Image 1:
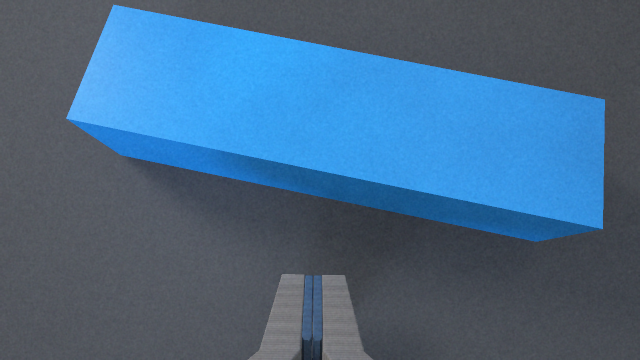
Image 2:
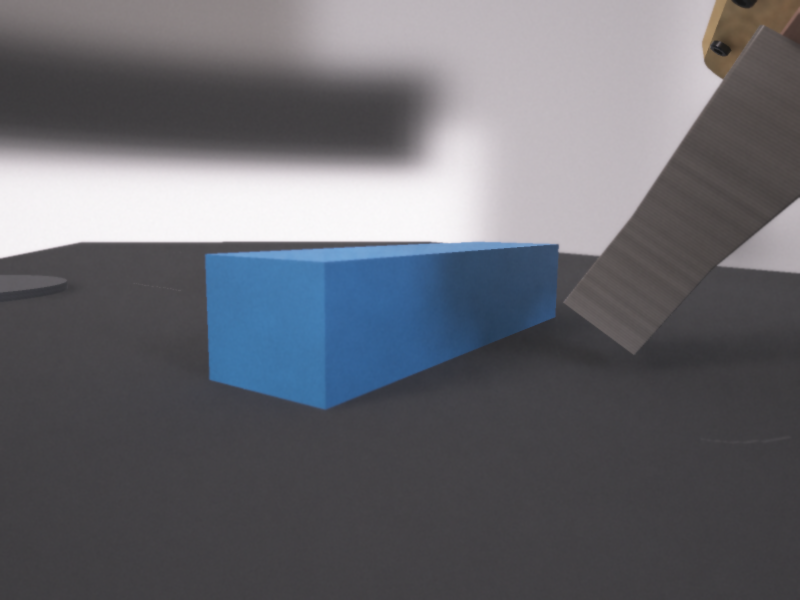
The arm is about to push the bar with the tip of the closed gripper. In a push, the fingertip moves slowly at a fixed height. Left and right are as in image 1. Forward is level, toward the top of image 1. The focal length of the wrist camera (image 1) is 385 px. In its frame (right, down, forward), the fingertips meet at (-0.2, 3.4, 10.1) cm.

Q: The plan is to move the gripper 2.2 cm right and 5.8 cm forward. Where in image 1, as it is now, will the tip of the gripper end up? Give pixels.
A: (388, 107)

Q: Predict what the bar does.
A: It slides, and turns counterclockwise by about 25° (seen from above).
